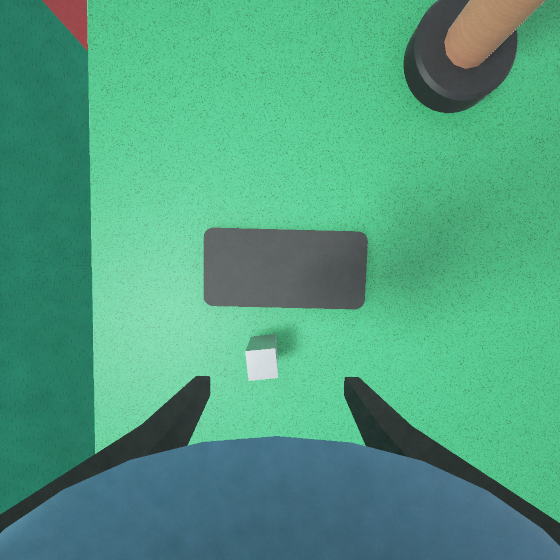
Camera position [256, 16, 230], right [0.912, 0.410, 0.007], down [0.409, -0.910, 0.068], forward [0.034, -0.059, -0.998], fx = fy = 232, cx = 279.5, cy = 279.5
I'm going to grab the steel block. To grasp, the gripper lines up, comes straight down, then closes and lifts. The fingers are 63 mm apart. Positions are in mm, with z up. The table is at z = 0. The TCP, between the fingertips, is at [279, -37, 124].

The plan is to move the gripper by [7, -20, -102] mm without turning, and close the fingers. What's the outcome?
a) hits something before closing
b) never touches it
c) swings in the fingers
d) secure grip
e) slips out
d

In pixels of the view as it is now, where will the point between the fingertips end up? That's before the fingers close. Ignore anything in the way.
[275, 349]

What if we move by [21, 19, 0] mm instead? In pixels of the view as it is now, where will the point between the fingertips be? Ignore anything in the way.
[335, 366]

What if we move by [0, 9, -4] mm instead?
[285, 364]

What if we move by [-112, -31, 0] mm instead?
[28, 348]

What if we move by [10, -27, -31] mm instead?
[274, 403]
